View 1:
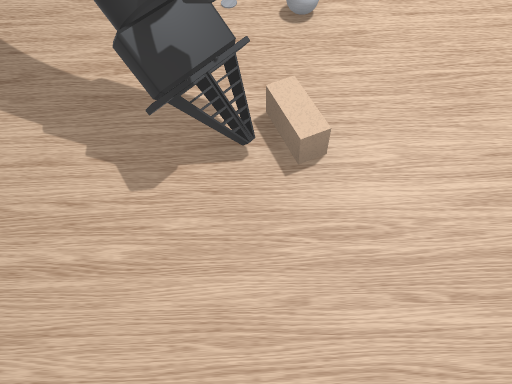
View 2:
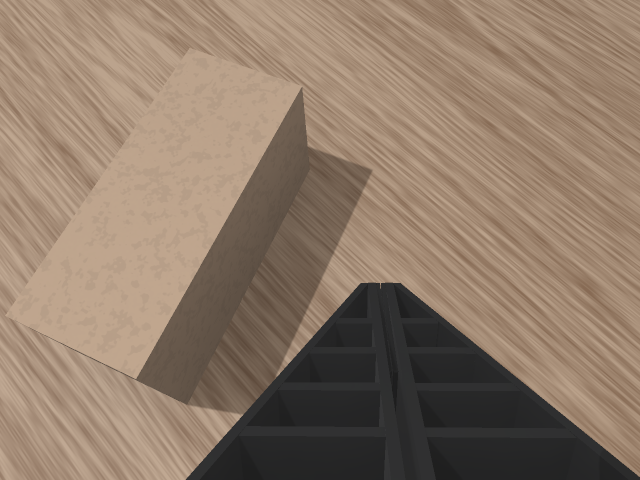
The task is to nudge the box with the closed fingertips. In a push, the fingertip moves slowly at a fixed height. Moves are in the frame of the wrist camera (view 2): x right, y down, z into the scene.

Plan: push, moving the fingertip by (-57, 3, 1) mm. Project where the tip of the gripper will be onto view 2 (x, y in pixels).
(142, 319)

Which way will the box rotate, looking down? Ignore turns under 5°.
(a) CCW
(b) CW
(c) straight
b

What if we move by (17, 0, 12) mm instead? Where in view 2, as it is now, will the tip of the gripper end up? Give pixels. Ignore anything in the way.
(440, 301)

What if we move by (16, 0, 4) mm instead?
(441, 305)

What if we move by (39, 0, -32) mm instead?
(610, 328)
